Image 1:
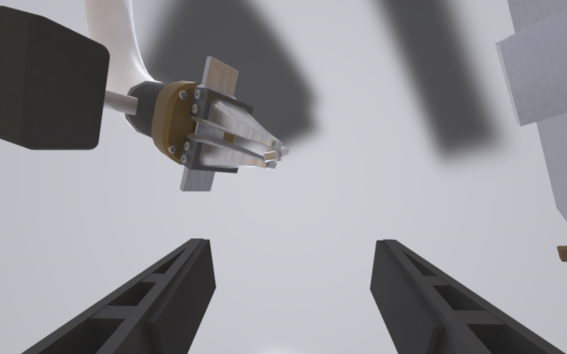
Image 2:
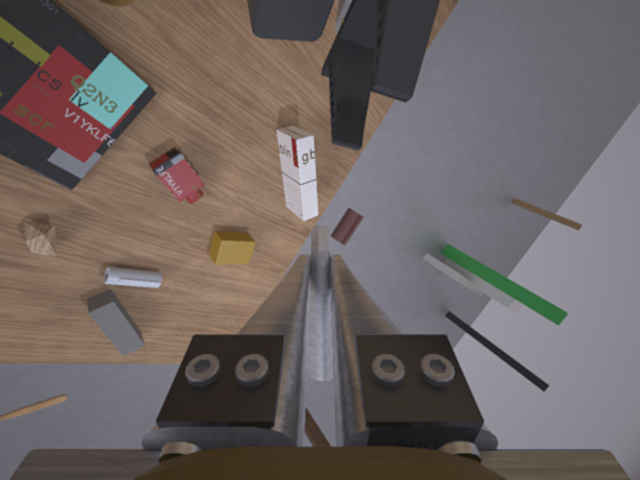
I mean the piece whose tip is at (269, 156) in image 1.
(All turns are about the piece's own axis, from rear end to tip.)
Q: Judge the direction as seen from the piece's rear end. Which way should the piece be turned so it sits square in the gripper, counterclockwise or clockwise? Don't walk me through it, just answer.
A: Counterclockwise
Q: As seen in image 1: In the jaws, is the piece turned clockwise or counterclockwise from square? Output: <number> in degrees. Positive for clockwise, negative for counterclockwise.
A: -27
